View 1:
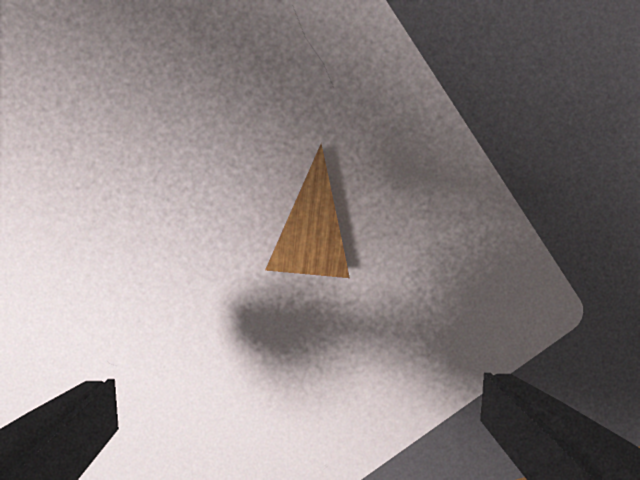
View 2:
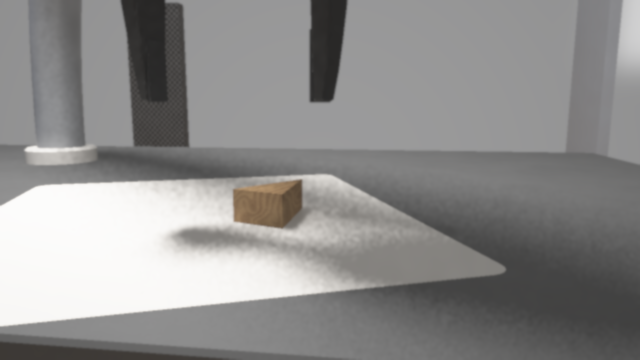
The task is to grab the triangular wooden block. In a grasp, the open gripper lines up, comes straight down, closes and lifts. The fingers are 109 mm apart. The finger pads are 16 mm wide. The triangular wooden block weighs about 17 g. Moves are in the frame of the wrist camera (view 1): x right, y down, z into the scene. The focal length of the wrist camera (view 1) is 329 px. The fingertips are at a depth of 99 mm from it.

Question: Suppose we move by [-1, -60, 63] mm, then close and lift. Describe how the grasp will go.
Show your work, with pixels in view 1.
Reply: Open fingertips: [195, 214] and [416, 215]
Their height above the table: 12 mm
Way in: clear.
The fingers overlap it by 11 mm from their tips.
Width at the pads: 26 mm
Once gripped, the pads press on it about 20° from head-on.
Weight: about 17 g
Center of mass: [311, 229], 7 mm horizontally from the middle of where it's gripped
The pads can hold that.
Answer: It's held firmly, and lifts cleanly.
